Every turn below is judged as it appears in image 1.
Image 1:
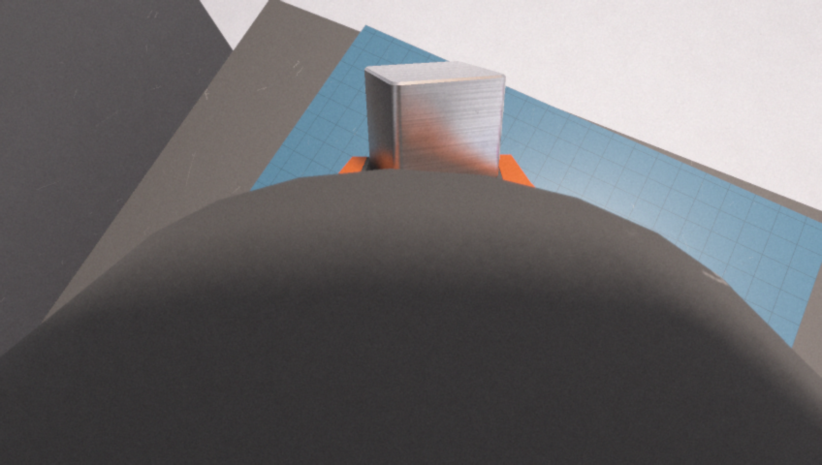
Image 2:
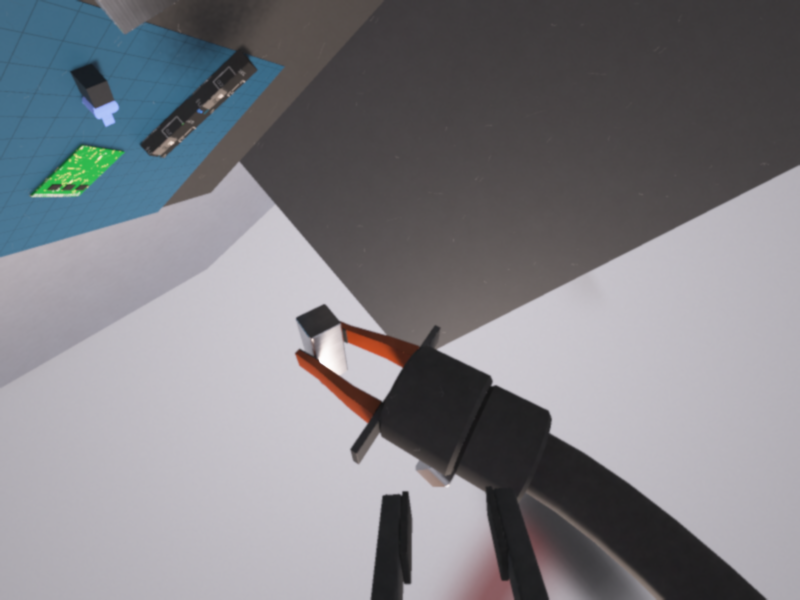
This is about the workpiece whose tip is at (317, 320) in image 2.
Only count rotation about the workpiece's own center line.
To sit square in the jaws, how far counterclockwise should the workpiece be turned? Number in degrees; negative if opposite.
-22.1
